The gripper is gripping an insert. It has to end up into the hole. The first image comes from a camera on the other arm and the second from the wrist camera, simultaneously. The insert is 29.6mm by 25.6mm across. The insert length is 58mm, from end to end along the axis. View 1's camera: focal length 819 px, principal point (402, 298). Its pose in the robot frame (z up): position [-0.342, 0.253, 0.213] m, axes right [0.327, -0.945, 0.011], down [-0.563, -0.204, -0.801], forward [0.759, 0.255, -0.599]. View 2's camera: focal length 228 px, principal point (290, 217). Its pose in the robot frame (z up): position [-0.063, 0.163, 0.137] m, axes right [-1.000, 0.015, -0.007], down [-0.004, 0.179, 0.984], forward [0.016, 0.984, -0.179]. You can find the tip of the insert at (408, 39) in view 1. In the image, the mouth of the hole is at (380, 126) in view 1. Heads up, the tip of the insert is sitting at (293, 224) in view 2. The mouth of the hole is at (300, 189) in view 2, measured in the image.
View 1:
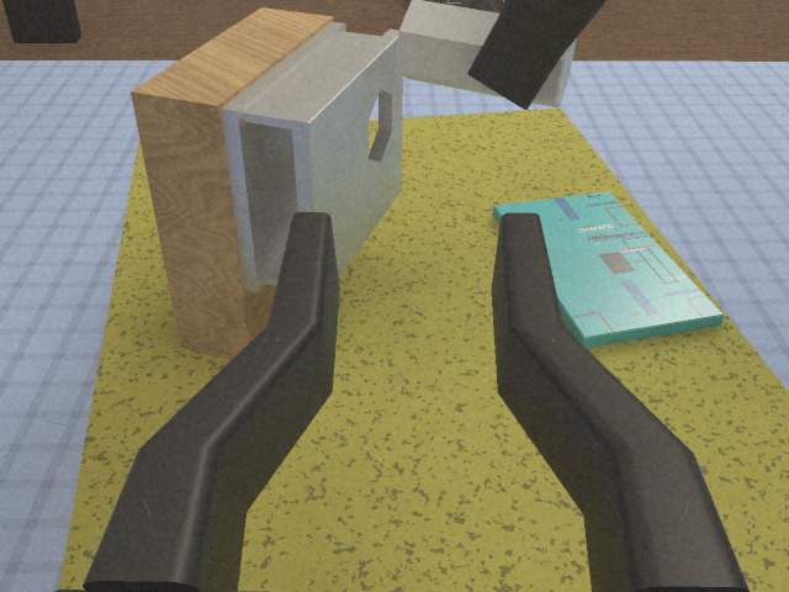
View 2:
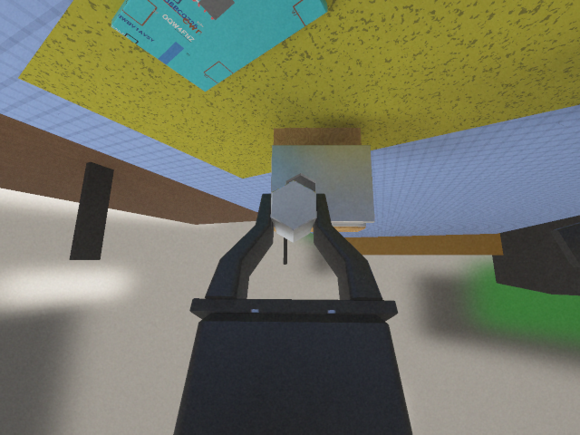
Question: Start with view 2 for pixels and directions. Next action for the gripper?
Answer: Tilt the insert's tail end 3° toward the bottom of the picture, pivoting on its tip. Move the insert 6.7 mm right and 32.6 mm toward the top of the picture. Then guide it straight in.
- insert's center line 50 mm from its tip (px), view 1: (543, 64)
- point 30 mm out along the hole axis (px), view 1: (455, 138)
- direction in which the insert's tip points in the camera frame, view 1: [-0.94, -0.24, 0.23]
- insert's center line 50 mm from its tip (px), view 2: (293, 208)
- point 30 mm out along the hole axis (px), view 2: (302, 177)
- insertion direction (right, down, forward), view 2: [0.01, 0.18, 0.98]
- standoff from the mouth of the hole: 8.6 mm
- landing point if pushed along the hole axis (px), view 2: (293, 226)
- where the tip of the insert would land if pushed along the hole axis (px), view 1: (386, 36)
